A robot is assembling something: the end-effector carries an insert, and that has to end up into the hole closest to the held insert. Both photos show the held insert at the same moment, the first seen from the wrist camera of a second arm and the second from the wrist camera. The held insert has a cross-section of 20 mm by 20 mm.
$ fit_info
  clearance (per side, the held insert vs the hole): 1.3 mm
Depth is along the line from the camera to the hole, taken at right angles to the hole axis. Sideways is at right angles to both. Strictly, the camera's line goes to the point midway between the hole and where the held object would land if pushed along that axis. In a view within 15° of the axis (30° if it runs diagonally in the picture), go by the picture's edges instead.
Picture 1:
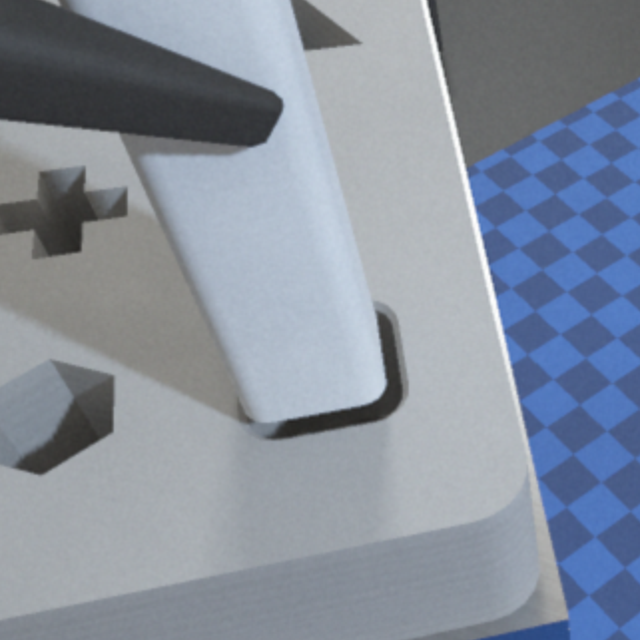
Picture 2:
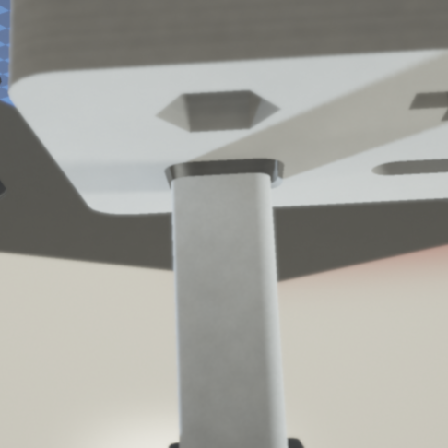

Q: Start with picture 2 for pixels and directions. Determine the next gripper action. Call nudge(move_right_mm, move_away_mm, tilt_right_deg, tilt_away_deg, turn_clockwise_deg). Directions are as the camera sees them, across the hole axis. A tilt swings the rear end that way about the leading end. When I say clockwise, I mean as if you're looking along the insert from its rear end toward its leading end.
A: nudge(0.8, 0.8, 0, 1, 0)
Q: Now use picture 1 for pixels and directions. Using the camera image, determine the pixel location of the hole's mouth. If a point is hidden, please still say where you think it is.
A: (321, 366)
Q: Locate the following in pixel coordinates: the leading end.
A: (312, 360)
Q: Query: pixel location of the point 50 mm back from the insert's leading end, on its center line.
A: (213, 84)
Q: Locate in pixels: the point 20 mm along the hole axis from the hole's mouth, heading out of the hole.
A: (290, 275)
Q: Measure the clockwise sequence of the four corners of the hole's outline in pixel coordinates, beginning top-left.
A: (239, 324), (388, 299), (406, 411), (246, 441)
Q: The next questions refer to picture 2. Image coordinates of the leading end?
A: (221, 189)
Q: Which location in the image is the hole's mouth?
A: (225, 177)
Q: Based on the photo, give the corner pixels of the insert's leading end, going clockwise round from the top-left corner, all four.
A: (169, 177), (270, 172), (268, 199), (178, 204)
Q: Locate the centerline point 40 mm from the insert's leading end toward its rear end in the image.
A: (230, 384)
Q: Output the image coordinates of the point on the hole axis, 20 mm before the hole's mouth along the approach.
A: (229, 271)
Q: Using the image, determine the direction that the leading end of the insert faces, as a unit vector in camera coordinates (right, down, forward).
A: [-0.04, -0.96, 0.29]
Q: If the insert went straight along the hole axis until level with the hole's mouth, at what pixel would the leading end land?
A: (221, 176)
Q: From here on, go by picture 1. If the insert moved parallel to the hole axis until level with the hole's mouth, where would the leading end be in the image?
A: (315, 371)
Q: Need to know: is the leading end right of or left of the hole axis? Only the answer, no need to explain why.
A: Left
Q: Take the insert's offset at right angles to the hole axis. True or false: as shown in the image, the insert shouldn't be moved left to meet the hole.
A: True
